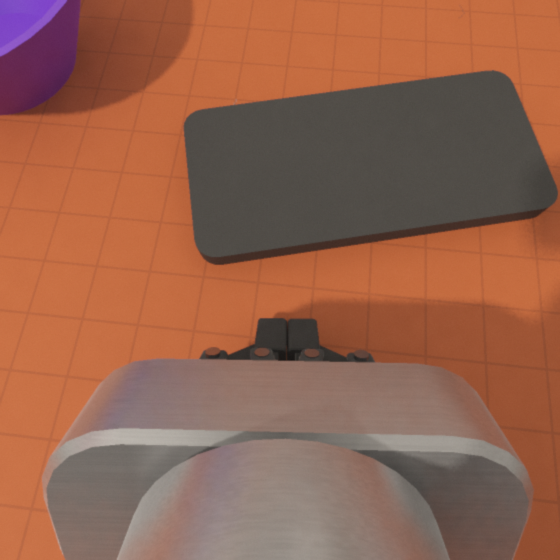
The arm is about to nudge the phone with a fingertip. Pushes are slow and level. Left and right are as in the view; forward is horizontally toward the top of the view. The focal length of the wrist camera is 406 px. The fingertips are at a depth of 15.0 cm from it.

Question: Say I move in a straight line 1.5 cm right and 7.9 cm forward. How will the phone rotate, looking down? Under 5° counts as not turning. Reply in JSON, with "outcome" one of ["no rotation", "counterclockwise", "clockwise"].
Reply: {"outcome": "clockwise"}

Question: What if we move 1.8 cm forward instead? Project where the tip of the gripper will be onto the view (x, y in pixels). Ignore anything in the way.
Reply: (286, 285)

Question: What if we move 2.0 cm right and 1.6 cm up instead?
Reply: (346, 323)

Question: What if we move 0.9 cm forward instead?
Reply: (287, 308)
